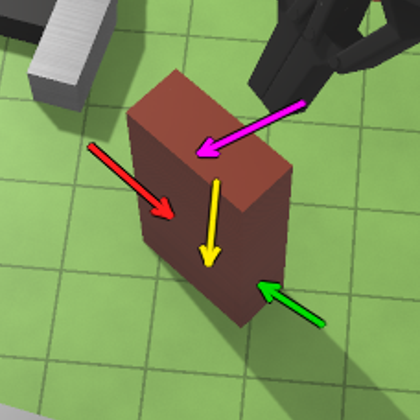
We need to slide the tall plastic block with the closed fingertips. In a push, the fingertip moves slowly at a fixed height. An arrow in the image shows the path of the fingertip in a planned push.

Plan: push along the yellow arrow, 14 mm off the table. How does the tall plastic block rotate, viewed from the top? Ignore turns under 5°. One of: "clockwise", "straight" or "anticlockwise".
anticlockwise
